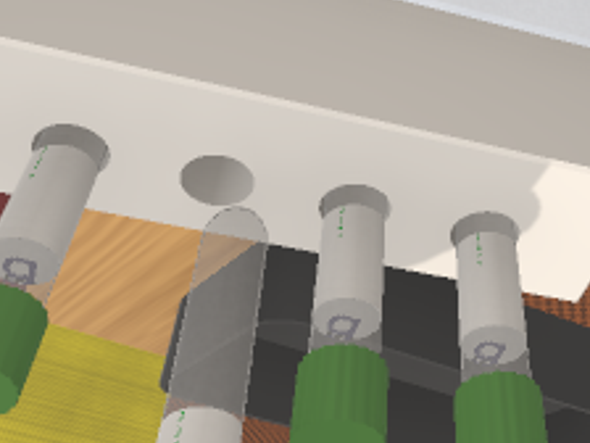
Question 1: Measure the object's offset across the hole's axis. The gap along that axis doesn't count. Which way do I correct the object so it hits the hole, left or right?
left
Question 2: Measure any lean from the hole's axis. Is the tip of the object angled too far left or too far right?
Too far left
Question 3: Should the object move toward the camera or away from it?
toward
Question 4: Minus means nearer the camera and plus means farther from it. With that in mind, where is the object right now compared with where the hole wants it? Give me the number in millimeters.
+1 mm
